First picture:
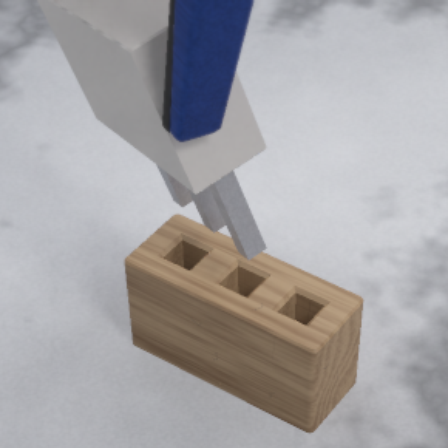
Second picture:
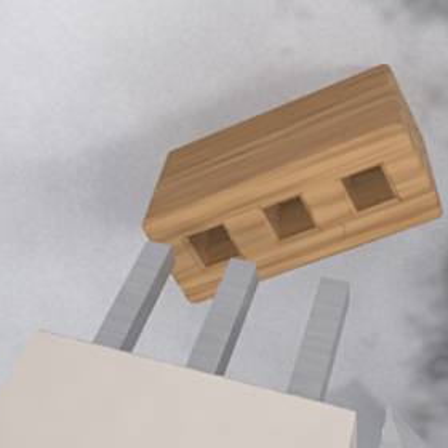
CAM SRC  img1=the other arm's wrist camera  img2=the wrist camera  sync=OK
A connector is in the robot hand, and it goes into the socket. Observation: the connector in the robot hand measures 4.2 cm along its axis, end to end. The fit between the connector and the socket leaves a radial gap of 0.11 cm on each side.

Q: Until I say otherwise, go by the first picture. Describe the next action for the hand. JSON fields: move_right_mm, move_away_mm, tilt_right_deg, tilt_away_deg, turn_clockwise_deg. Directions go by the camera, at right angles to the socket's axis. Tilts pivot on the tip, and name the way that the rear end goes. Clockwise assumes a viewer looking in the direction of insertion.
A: {"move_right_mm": 3.9, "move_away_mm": -3.9, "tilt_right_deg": 20, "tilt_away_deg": -5, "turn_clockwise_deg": -24}
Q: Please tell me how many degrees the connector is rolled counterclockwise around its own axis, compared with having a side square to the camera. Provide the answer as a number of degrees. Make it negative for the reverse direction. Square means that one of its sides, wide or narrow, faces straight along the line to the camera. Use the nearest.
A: 16
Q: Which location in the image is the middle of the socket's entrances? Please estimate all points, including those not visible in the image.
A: [242, 278]
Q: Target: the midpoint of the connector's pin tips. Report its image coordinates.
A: [218, 223]
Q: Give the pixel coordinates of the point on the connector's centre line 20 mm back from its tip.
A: [172, 123]
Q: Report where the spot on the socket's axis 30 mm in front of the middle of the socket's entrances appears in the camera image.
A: [240, 132]
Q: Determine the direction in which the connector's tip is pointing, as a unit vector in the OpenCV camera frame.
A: [0.33, 0.66, 0.67]
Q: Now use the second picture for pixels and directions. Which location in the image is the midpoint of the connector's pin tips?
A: [245, 269]
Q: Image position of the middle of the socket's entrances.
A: [288, 221]
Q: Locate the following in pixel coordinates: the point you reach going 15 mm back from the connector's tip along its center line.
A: [204, 372]
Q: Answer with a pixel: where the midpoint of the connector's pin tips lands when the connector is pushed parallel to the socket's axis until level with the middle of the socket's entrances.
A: [250, 229]
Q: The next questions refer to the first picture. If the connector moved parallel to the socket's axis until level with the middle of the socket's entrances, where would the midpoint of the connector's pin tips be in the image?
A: [219, 263]
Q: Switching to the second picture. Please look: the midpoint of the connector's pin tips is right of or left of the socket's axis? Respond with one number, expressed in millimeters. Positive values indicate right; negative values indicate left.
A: -5.2
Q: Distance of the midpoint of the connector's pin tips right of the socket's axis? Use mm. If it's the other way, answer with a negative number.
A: -5.2
